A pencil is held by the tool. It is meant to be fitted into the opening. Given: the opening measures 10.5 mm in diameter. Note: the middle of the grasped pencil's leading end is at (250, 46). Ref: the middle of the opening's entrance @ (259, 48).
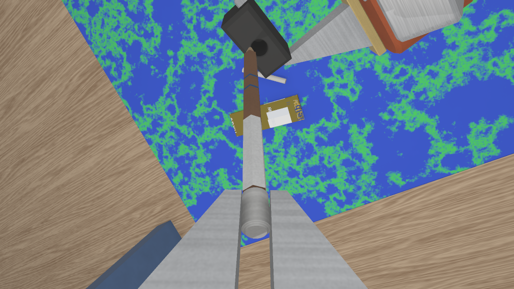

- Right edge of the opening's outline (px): (267, 48)
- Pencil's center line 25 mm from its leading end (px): (250, 64)
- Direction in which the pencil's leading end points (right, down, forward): [-0.03, -0.63, 0.78]
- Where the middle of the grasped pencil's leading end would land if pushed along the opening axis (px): (250, 43)
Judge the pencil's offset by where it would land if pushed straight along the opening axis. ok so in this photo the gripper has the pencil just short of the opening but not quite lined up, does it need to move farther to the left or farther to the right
farther to the right
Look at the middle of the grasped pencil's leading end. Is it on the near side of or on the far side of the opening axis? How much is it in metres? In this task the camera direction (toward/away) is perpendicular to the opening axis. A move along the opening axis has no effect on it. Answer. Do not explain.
Near side, 0.003 m
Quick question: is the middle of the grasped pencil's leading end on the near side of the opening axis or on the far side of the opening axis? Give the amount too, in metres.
Near side, 0.003 m
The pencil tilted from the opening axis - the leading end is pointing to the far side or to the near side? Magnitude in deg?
Near side, 1.1 degrees
